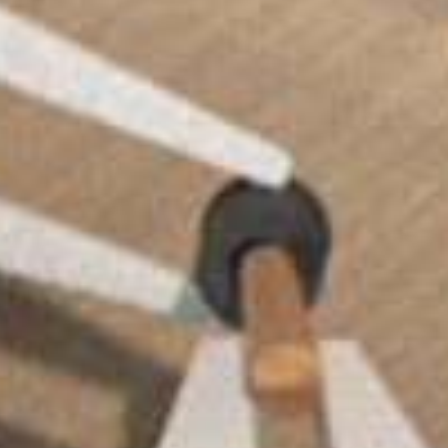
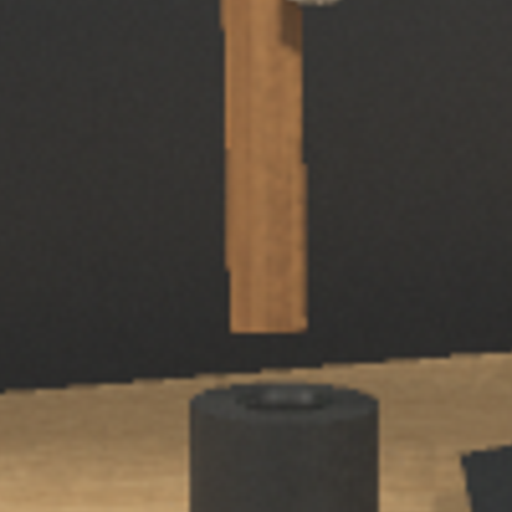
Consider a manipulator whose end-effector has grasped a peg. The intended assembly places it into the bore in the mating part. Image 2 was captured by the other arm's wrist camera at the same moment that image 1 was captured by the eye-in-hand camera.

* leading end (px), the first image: (267, 272)
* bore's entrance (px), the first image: (258, 270)
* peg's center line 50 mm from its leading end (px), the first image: (285, 366)
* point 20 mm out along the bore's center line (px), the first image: (253, 300)
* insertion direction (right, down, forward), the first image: [0.06, -0.07, 1.00]
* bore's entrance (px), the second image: (284, 401)
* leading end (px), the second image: (268, 328)
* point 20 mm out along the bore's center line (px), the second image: (286, 206)
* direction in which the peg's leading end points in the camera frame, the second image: [0.02, 1.00, 0.10]
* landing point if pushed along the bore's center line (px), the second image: (267, 399)
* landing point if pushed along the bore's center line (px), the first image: (268, 262)
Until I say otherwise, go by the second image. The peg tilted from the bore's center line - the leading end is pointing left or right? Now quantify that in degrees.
right, 1.5 deg
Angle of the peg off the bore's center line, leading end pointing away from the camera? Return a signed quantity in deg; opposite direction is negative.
-3.6
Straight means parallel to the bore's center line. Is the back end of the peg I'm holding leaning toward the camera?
No.
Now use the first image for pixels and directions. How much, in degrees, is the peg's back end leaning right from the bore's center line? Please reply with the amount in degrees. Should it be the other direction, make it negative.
+3.9
